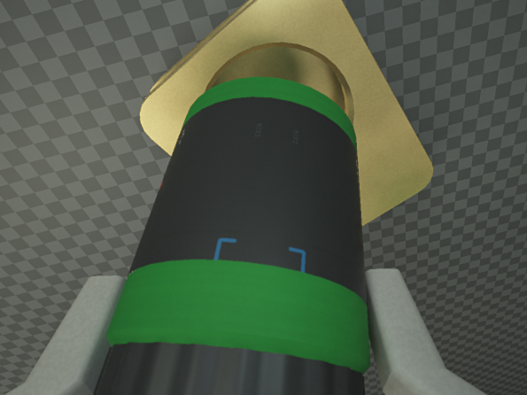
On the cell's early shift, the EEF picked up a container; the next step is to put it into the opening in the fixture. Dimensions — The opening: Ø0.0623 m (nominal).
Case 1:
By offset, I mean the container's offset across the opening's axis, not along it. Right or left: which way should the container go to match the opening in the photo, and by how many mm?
Right, 4.8 mm
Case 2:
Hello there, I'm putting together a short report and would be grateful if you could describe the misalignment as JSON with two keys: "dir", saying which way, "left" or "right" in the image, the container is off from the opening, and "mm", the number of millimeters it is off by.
{"dir": "left", "mm": 4.8}
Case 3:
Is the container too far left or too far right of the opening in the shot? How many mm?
Left, 4.8 mm
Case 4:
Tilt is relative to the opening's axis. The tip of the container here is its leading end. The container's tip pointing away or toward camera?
toward
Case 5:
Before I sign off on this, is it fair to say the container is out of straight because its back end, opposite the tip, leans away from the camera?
Yes
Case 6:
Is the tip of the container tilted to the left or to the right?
The tip is tilted to the right.
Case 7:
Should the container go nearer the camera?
No
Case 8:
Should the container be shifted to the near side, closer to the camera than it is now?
No
